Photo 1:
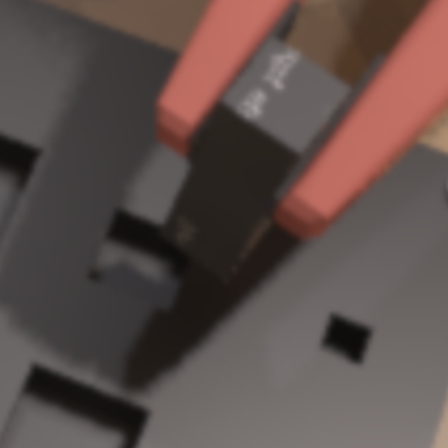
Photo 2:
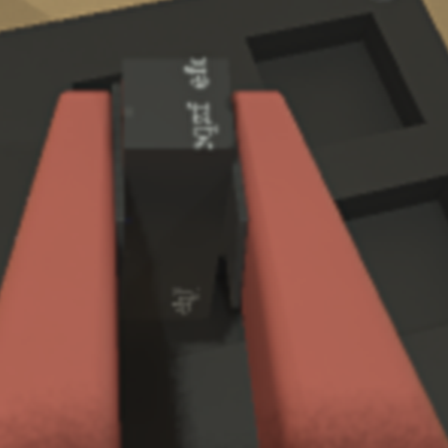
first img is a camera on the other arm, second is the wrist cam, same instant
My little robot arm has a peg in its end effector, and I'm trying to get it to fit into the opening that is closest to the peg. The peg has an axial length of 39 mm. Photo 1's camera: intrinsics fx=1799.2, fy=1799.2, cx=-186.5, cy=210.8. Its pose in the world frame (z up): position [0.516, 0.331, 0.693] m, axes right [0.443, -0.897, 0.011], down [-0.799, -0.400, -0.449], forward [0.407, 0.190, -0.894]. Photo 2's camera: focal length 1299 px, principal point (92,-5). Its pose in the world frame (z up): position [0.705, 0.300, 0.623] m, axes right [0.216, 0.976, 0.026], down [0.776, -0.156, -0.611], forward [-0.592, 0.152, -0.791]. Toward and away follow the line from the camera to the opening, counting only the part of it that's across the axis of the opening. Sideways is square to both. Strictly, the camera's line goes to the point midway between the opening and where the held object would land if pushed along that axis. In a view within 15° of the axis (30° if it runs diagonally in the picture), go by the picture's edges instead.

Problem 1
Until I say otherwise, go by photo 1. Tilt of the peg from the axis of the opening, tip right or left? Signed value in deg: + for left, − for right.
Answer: 1
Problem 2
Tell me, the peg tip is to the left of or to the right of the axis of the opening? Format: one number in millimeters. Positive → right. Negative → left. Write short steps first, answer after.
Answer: Tip at (214,228), opening at (143,258)
Gap along the axis ≈ 14.1 mm
Pushed straight in, it lands at (194,271)
Its miss has a component of 51.7 px right
Scale that way ≈ 7.07 px/mm
Offset = 51.7 / 7.07 = 7.3 mm
Answer: 7.3
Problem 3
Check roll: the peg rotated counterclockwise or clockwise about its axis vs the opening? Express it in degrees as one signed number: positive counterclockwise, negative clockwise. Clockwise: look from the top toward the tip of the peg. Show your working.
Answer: Across its tip, its midline runs from (181,204) to (248,251)
Matched to the opening, that would run from (176,212) to (253,243)
So it's rolled about 15° clockwise
Answer: -15
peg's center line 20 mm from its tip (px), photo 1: (248,164)
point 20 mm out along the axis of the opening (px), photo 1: (169,195)
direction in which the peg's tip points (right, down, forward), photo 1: [-0.01, 0.41, 0.91]
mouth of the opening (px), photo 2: (204,304)
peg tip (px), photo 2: (161,278)
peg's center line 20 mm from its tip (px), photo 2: (169,196)
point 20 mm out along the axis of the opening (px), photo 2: (219,235)
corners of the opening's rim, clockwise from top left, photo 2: (146,272), (234,252), (263,336), (173,358)
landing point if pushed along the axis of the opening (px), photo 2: (154,324)
